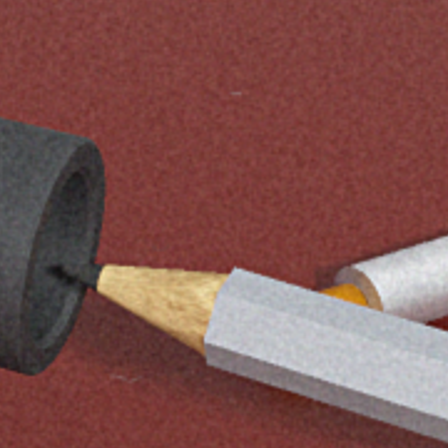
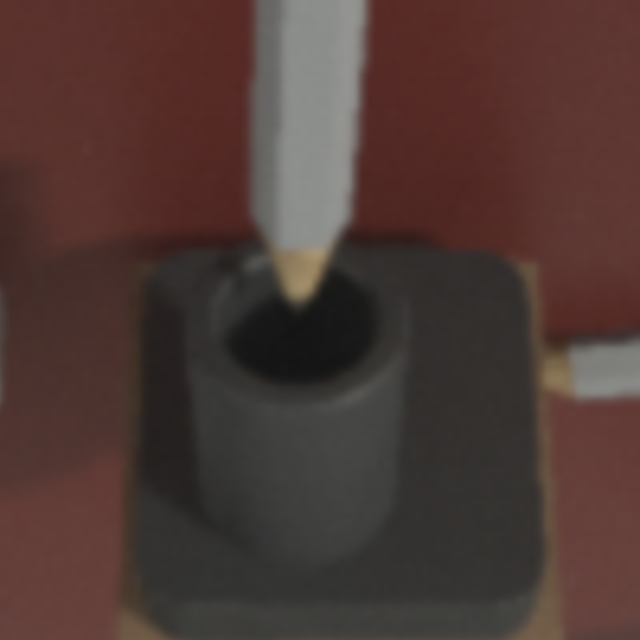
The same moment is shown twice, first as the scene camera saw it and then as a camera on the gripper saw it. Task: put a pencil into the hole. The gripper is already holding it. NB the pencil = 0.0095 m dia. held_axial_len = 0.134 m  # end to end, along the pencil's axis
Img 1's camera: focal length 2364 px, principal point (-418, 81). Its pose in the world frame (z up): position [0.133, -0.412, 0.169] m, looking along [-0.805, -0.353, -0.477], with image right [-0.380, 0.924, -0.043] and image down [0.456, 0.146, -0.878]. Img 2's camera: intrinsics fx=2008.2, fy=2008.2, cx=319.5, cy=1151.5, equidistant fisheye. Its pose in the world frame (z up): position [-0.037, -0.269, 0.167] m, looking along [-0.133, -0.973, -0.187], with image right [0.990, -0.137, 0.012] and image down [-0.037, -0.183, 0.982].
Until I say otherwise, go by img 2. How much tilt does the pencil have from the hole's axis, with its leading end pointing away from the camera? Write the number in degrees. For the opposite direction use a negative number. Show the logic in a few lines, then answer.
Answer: Leading end at (296, 308)
30 mm back along its center line: (304, 123)
If it were straight, that would be at (295, 132)
The difference has a component of 9.7 px farther from the camera
At about 7.85 px/mm, that's 9.7 / 7.85 = 1.2 mm
Its rear end leans asin(1.2 / 30) = 2° that way, so its leading end points closer to the camera
Answer: -2
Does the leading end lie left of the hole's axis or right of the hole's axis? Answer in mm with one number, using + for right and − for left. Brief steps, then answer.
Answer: Leading end at (296, 308), hole at (296, 316)
Gap along the axis ≈ 0.2 mm
Pushed straight in, it lands at (296, 309)
Its miss has a component of 0.2 px right
Scale that way ≈ 9.43 px/mm
Offset = 0.2 / 9.43 = 0.0 mm
Answer: 0.0
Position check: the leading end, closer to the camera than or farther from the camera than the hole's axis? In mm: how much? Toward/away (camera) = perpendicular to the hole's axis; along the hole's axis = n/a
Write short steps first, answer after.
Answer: Img 2: leading end at (296, 308), hole at (296, 316)
Img 1: leading end at (65, 267), hole at (64, 258)
Let g be the gap along the axis, d the offset away from img 2's camera, and s the offset to the right in img 2
s ≈ 0.0 mm
In img 2 it looks 0.9 mm out along the axis: 0.57 g + 0.82 d = 0.9
In img 1 it looks 0.3 mm out along the axis: 0.96 g + 0.15 d - 0.22 s = 0.3
Solving: g = 0.2 mm, d = 1.0 mm
Answer: farther, 1.0 mm
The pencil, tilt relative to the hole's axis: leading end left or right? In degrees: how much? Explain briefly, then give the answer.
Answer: Leading end at (296, 308)
30 mm back along its center line: (304, 123)
If it were straight, that would be at (295, 132)
The difference has a component of 9.1 px right
At about 10.71 px/mm, that's 9.1 / 10.71 = 0.8 mm
Its rear end leans asin(0.8 / 30) = 2° that way, so its leading end points left
Answer: left, 2°
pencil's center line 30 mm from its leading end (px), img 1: (373, 363)
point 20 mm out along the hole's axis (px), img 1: (268, 310)
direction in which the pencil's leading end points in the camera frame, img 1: [-0.85, -0.26, 0.47]
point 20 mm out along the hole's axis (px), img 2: (295, 204)
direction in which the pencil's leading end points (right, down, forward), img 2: [-0.03, 0.23, 0.97]
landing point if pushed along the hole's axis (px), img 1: (63, 266)
